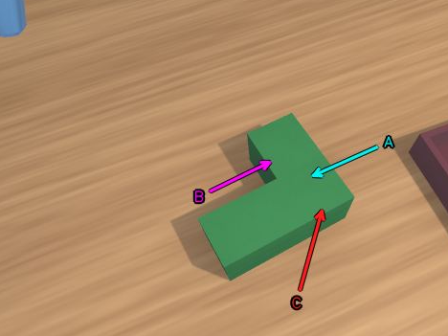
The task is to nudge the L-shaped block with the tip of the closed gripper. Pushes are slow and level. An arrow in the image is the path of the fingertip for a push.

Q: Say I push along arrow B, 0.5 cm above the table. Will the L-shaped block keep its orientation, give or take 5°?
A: No

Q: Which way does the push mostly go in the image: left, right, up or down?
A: right

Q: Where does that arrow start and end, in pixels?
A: From (210, 191) to (269, 162)
